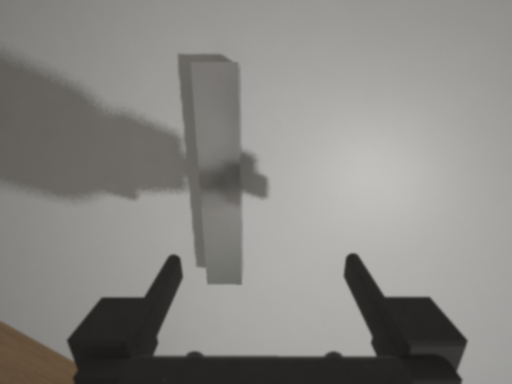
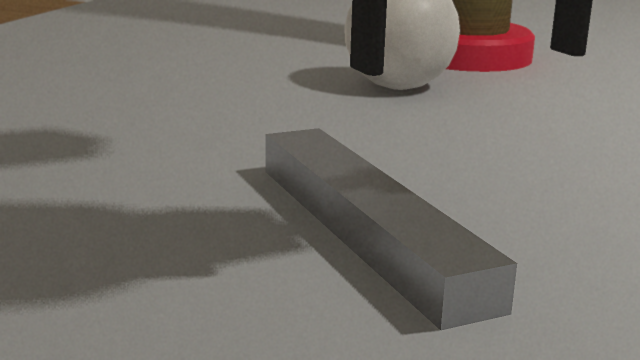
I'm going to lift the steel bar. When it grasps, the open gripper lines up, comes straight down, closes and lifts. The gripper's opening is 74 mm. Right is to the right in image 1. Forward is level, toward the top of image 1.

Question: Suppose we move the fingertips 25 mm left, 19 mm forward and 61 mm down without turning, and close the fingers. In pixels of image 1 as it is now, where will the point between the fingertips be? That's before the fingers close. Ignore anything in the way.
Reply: (224, 185)

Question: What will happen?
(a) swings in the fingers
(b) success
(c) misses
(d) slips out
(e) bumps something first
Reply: b

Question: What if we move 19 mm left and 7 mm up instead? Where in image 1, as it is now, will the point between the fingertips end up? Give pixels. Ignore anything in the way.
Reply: (218, 275)

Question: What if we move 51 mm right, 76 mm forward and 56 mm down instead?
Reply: (353, 92)

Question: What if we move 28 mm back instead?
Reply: (262, 314)

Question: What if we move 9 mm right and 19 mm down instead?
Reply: (279, 245)
